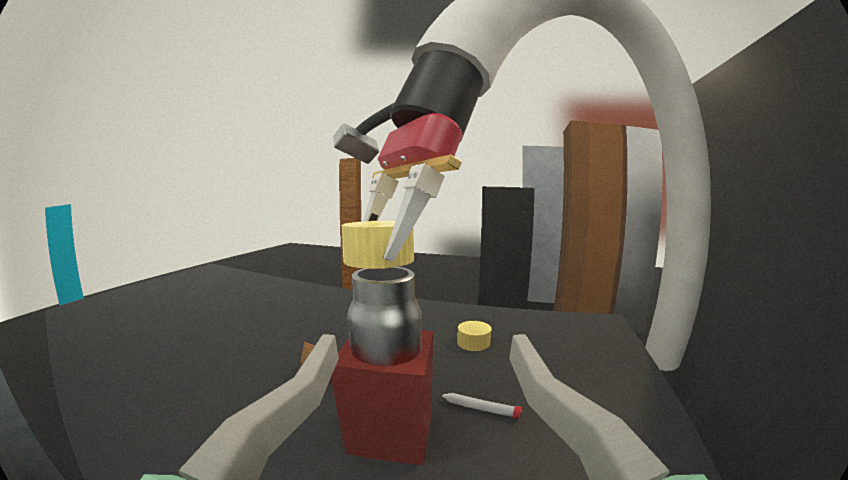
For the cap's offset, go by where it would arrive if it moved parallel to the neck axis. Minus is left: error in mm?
-3.1 mm
